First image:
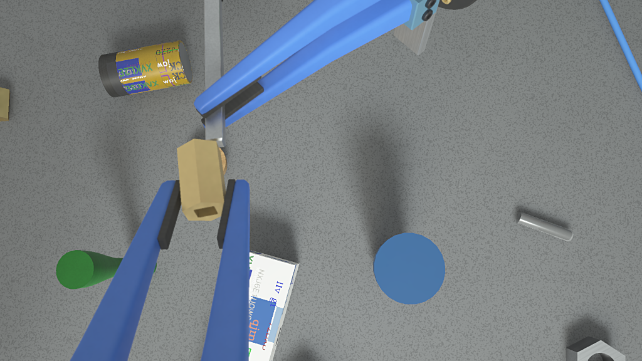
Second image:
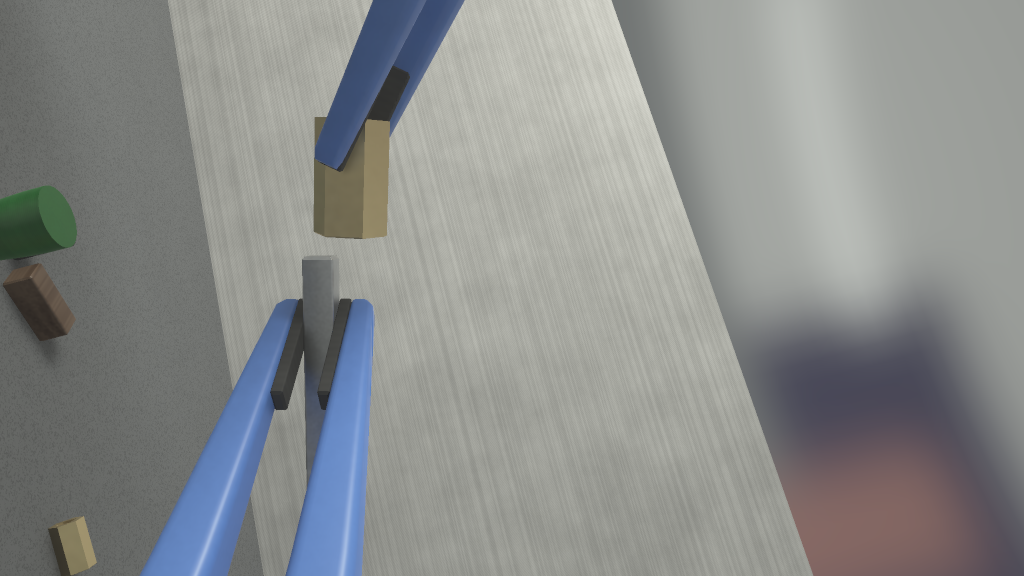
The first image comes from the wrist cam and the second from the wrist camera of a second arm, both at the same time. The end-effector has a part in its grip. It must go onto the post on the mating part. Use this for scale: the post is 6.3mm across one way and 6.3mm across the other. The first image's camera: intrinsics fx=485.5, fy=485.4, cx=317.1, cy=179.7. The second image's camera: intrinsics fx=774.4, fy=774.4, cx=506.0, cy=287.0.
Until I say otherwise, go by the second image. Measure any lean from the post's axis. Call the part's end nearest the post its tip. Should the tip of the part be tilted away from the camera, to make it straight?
No
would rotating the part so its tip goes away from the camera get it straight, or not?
no
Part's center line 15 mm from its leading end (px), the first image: [203, 187]
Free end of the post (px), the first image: [215, 144]
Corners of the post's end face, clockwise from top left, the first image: [206, 141], [221, 140], [224, 147], [210, 148]
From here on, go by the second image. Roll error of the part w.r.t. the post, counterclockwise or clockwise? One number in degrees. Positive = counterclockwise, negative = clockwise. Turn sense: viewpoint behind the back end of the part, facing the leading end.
0
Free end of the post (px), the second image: [320, 255]
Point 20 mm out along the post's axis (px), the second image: [318, 158]
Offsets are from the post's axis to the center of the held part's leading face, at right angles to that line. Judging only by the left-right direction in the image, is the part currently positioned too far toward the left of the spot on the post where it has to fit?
No
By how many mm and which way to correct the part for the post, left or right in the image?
6 mm left
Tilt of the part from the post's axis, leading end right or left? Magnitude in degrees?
2 deg left
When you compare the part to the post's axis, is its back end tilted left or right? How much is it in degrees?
2 deg right
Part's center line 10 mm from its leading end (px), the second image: [351, 187]
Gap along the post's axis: 0.004 m
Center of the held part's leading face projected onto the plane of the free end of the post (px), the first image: [199, 138]
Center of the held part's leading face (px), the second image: [350, 234]
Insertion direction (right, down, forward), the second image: [0.00, 1.00, 0.08]
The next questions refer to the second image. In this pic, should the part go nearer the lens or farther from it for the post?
Nearer
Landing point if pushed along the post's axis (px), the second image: [350, 255]
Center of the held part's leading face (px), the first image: [199, 149]
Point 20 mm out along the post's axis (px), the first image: [216, 195]
